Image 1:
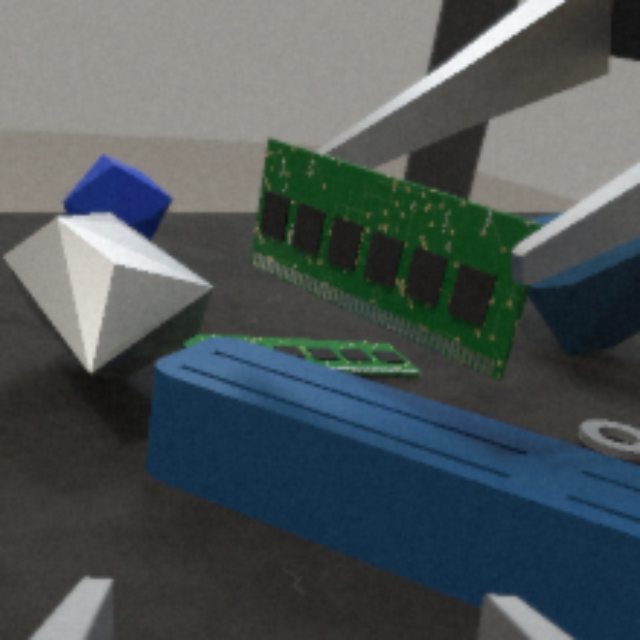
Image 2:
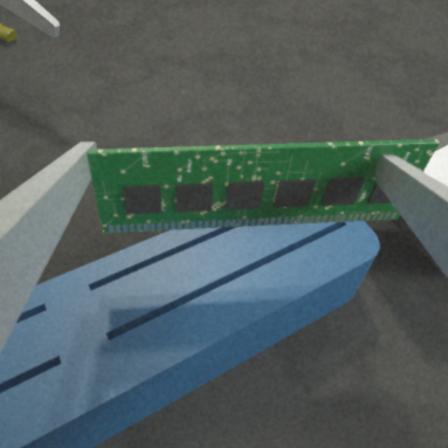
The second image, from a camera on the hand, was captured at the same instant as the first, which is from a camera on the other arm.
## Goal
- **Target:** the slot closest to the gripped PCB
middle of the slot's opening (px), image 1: (360,399)
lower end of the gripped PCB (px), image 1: (360,315)
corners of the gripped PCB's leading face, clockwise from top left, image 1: (254,266), (259,266), (494,376), (489,377)
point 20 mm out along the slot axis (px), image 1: (376,326)
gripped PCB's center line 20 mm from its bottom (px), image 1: (377,235)
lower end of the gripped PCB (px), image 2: (254,224)
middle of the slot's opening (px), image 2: (239,272)
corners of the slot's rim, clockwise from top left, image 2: (110,330), (339,221), (344,226), (113,338)
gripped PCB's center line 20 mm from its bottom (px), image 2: (262,181)
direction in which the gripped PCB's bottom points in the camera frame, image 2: [-0.04, 0.73, 0.68]
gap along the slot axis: 22.3 mm
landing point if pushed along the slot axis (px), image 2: (246,263)
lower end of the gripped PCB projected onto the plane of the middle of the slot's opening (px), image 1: (343,397)
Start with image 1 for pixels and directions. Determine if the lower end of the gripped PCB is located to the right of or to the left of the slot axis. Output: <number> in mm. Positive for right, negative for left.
-4.4
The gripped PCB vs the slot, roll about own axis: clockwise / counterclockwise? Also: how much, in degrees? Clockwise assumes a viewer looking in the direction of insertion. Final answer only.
23° clockwise
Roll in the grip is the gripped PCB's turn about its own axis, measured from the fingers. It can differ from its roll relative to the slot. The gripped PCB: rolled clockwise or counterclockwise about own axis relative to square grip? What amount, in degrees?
6° counterclockwise
